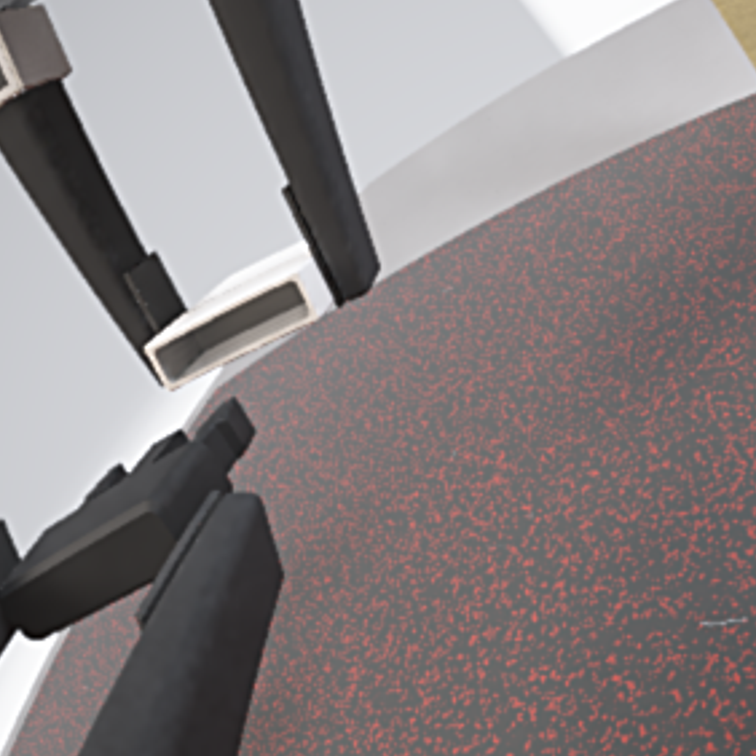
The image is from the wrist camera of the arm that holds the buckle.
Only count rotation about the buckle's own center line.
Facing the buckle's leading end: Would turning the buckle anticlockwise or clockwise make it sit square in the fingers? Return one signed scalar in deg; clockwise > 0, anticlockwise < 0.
-19
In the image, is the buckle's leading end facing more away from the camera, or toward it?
Away
